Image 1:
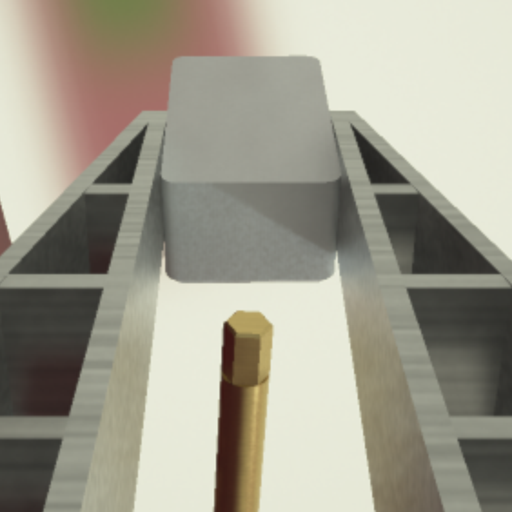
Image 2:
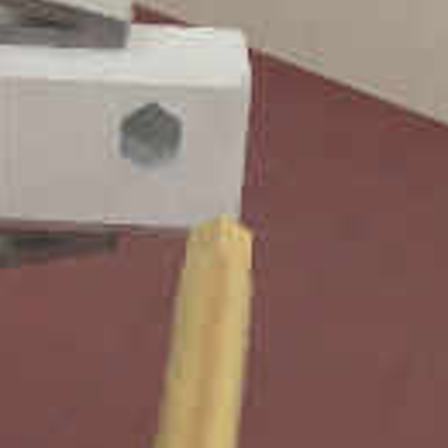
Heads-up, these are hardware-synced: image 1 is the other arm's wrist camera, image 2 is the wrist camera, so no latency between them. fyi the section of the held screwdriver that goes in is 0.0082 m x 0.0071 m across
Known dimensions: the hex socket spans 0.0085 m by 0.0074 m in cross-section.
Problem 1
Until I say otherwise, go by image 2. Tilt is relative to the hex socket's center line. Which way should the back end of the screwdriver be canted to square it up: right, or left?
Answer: It should be canted right.
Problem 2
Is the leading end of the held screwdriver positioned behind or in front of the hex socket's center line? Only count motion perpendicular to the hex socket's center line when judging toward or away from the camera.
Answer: behind
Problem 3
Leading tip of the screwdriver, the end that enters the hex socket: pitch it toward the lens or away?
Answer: Away
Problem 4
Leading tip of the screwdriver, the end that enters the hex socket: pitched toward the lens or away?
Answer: Toward the lens
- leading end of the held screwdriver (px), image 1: (248, 322)
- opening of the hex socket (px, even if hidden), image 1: (262, 196)
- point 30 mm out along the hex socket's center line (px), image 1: (259, 357)
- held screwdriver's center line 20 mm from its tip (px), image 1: (242, 417)
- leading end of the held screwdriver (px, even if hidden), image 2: (220, 247)
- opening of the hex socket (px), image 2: (150, 137)
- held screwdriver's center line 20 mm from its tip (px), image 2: (210, 330)
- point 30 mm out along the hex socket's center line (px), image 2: (153, 232)
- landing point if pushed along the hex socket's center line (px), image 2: (211, 154)
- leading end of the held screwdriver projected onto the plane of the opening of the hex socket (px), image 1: (249, 167)
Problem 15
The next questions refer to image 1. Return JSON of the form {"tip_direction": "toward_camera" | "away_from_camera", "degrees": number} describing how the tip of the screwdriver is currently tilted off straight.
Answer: {"tip_direction": "away_from_camera", "degrees": 5}
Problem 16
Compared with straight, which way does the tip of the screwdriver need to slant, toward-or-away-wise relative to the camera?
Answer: Toward the camera
